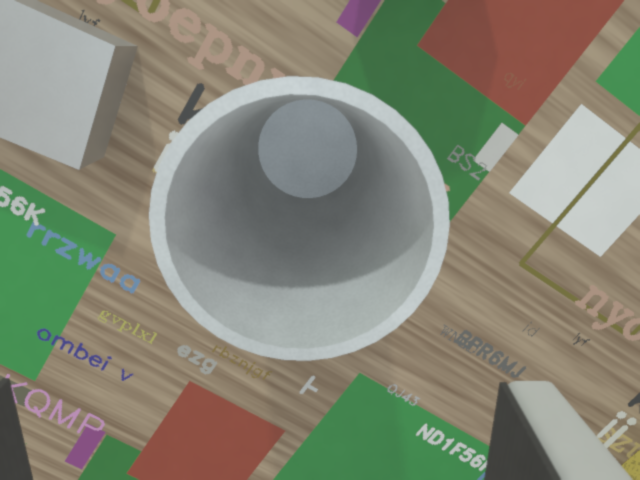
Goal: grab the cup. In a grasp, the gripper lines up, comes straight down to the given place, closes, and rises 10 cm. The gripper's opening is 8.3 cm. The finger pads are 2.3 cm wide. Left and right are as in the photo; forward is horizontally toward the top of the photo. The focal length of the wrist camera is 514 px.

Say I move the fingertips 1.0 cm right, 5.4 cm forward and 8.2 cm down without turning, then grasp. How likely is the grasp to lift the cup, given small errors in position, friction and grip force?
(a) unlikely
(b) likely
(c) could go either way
a

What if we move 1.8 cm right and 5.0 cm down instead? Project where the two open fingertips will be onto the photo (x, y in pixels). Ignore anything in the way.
[190, 301] and [498, 304]

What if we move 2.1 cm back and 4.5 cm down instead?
[126, 377] and [430, 379]
